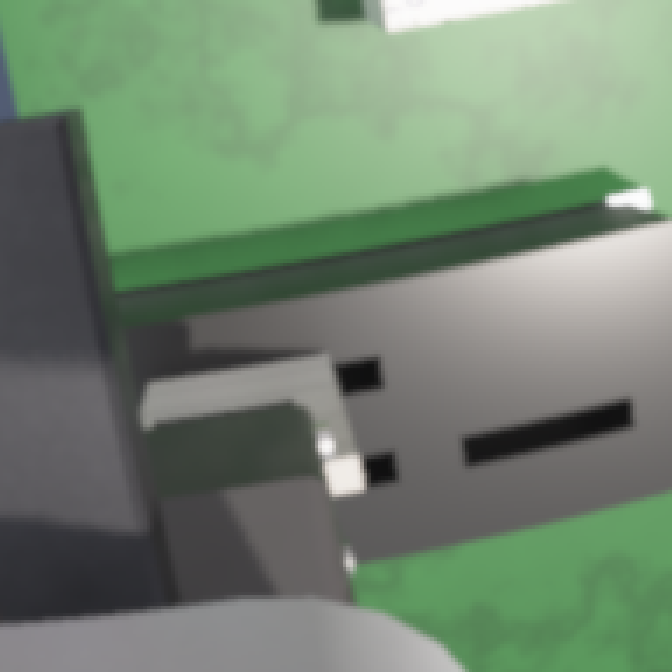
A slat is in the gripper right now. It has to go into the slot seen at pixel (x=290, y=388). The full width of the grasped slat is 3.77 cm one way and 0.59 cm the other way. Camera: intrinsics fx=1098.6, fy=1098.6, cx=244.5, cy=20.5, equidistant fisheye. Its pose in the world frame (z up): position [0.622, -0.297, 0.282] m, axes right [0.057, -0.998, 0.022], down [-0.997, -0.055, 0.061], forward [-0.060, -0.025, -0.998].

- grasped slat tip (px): (240, 381)
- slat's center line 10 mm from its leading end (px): (240, 396)
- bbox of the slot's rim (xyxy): [195, 354, 385, 420]
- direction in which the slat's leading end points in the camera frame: [-0.01, 0.03, 1.00]
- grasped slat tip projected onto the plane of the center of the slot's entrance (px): (240, 378)
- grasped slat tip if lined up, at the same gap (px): (291, 391)
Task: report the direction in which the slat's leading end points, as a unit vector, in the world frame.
[-0.09, -0.02, -1.00]
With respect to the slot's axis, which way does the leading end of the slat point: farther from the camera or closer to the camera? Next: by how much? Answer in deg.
0°
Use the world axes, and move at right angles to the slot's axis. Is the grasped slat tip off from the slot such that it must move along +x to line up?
no
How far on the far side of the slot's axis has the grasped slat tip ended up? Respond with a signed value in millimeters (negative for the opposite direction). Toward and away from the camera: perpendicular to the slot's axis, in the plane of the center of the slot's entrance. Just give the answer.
-3.2
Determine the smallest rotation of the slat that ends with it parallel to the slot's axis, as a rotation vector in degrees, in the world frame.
[0, 0, 0]
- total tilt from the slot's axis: 0°
